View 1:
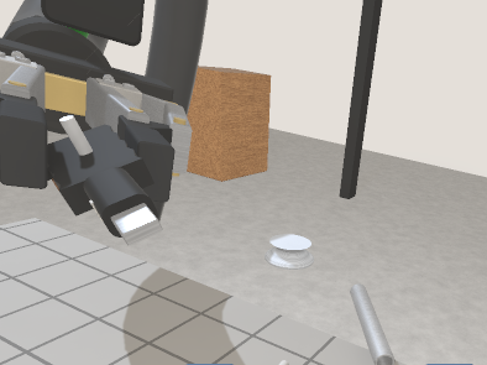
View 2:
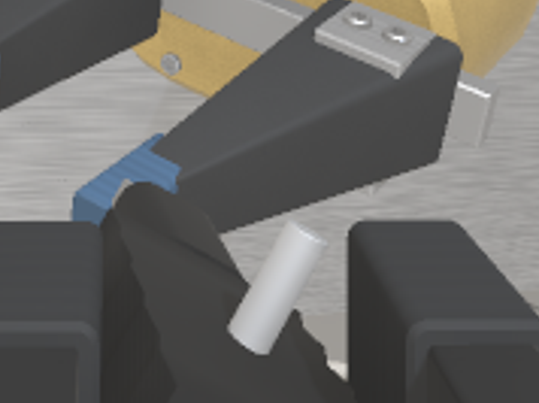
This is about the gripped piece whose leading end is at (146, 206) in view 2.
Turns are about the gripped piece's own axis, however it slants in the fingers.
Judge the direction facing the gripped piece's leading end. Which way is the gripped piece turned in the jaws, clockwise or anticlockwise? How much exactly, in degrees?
Anticlockwise, 30°

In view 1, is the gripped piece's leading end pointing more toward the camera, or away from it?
Toward
